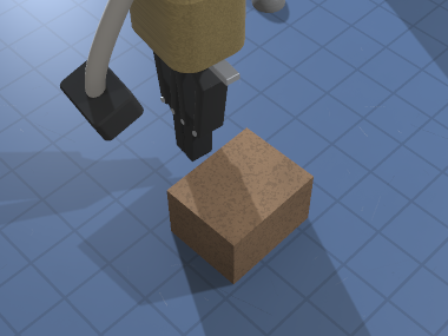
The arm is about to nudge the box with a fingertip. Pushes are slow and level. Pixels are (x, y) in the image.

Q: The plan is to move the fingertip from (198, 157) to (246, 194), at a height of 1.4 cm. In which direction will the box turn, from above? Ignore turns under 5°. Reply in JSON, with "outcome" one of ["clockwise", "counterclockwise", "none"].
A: {"outcome": "clockwise"}
